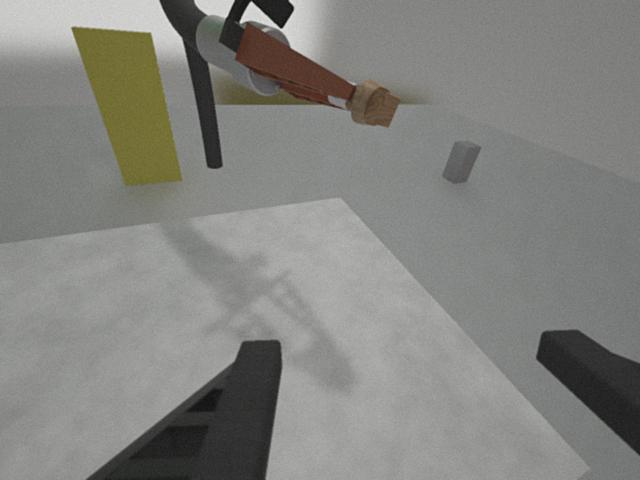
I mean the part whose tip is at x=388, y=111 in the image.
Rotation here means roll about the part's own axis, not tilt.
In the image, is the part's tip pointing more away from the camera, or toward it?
Toward
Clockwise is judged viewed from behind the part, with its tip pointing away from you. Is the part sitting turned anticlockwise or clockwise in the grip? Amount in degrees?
11° clockwise
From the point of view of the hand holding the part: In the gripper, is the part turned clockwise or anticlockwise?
Clockwise
